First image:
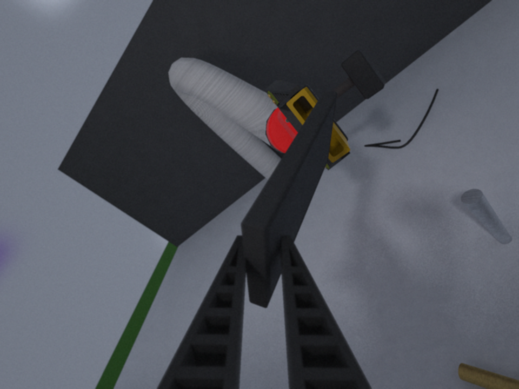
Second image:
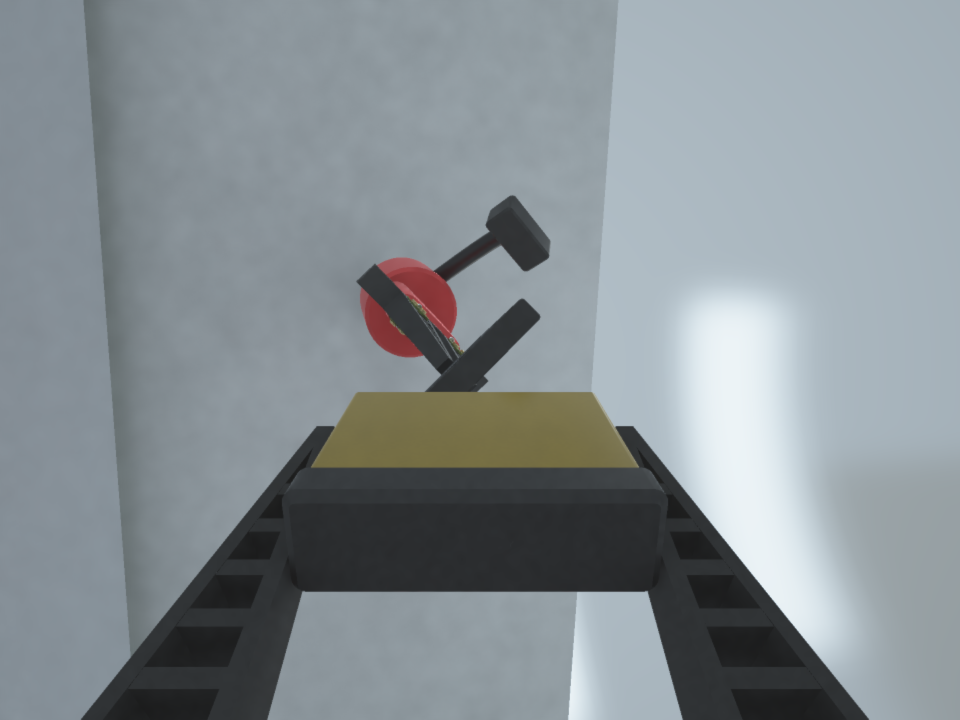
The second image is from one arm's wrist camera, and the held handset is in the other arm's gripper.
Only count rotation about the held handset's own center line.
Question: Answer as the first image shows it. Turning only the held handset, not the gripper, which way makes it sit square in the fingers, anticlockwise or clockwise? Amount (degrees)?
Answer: 2° clockwise

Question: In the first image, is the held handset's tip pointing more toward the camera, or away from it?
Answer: Away
